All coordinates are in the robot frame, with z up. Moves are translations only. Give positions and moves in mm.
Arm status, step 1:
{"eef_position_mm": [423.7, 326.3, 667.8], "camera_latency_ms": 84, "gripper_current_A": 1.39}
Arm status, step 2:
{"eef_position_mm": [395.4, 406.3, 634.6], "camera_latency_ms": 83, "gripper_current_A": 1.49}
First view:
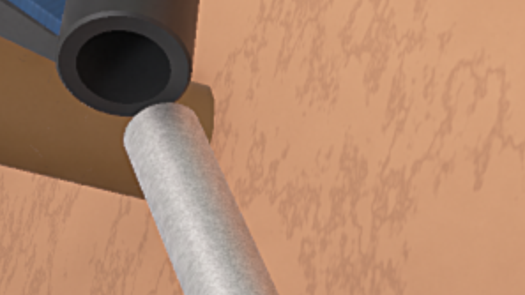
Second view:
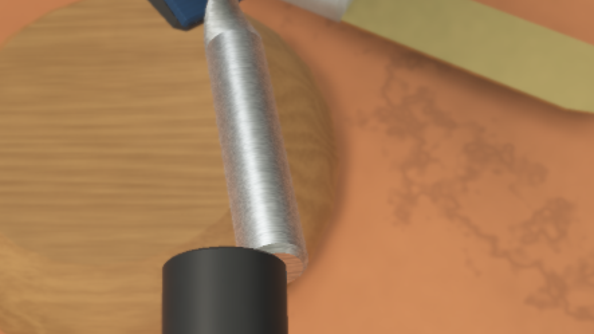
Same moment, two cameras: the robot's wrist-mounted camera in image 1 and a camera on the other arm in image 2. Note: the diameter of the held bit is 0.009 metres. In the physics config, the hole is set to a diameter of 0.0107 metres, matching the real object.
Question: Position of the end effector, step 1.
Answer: [423.7, 326.3, 667.8]
